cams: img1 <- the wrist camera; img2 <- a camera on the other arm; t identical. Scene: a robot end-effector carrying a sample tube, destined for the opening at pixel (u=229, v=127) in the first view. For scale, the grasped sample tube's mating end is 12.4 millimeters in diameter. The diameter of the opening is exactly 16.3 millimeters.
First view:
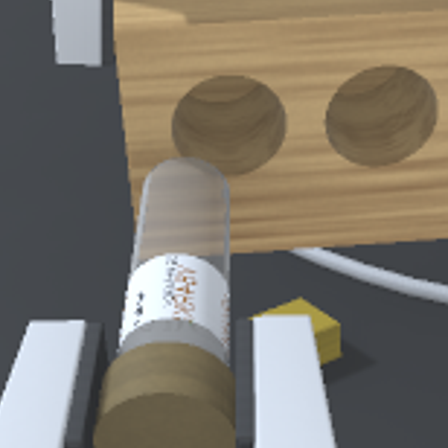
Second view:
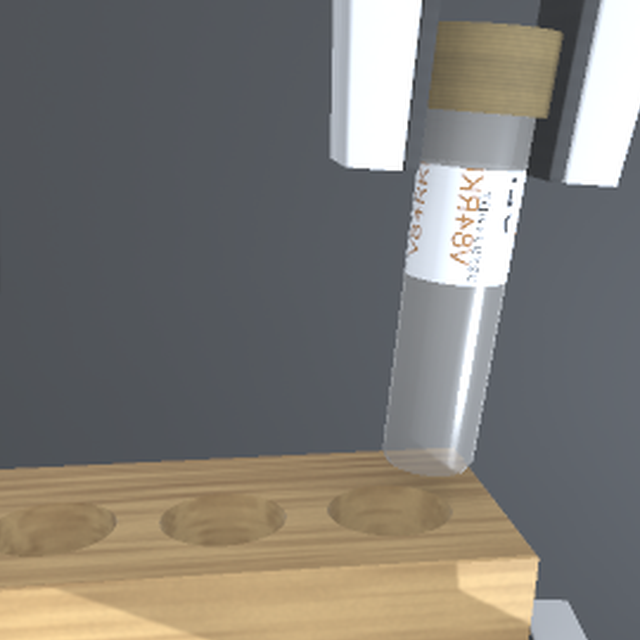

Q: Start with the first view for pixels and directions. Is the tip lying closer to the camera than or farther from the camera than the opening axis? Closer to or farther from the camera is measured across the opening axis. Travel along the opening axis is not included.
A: Farther
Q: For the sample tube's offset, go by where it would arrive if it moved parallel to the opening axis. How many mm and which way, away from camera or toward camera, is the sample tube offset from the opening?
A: 7.6 mm away from the camera.
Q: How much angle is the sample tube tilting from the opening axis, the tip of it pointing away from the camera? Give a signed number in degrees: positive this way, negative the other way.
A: 3
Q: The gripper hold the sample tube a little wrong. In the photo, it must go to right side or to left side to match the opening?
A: Right side
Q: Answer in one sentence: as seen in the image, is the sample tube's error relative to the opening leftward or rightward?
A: Its error is leftward.
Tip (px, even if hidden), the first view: (186, 191)
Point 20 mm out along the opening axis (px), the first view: (241, 209)
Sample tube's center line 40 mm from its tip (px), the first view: (171, 381)
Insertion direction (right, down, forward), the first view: [-0.10, -0.63, 0.77]
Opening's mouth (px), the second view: (389, 509)
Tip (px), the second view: (426, 460)
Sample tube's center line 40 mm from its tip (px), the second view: (477, 132)
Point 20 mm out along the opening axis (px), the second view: (394, 355)
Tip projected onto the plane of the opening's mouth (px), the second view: (425, 484)
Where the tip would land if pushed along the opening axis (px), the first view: (185, 177)
